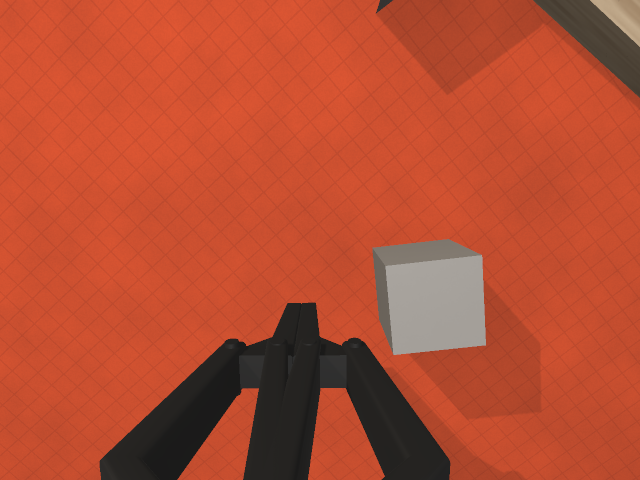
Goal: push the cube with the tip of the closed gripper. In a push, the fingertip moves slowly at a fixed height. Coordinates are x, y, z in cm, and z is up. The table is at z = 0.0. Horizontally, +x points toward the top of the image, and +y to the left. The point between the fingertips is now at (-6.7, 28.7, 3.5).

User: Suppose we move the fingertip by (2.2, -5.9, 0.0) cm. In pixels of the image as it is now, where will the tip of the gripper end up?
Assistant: (432, 269)

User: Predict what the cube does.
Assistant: It slides, and turns clockwise by about 40° (seen from above).

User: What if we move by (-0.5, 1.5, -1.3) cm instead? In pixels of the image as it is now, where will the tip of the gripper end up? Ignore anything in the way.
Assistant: (272, 314)

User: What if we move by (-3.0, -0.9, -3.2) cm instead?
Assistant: (322, 343)
